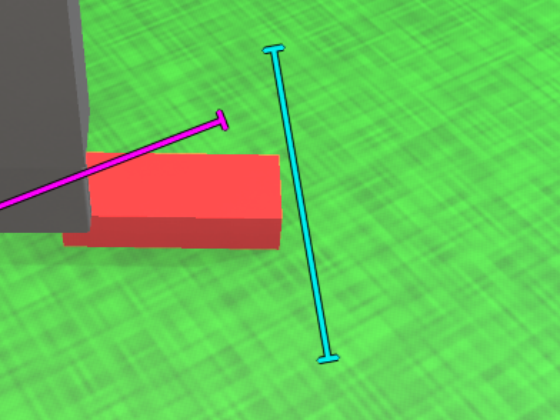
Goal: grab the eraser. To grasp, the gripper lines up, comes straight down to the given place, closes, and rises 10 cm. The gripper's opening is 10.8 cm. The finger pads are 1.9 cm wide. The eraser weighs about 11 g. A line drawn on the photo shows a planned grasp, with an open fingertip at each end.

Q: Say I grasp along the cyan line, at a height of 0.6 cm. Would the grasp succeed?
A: Yes.
